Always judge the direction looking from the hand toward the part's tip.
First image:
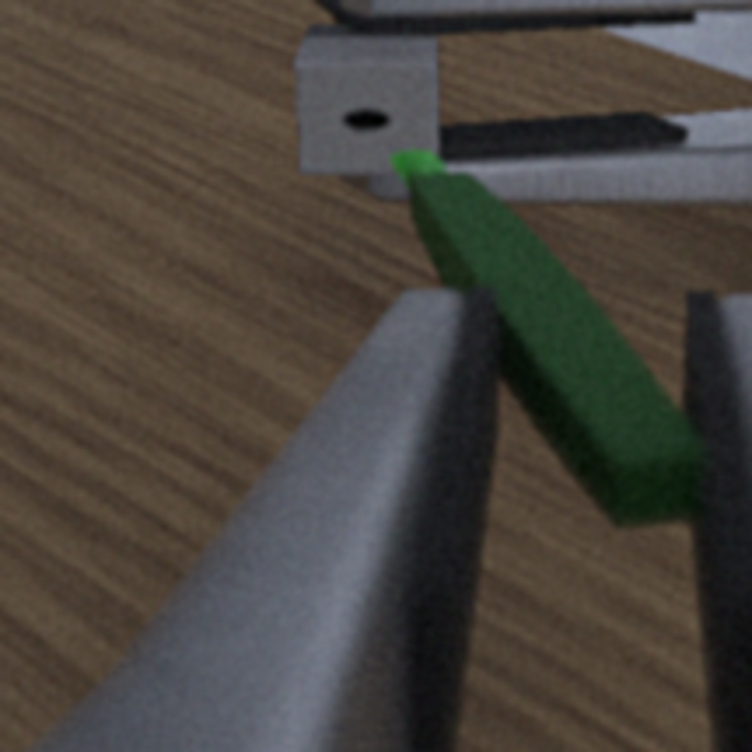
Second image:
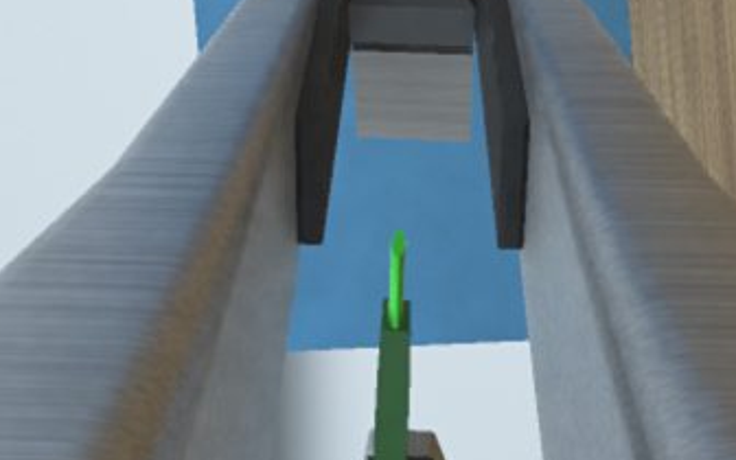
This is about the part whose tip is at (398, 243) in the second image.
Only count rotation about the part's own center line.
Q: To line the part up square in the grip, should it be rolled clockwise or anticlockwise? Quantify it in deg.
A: 0°
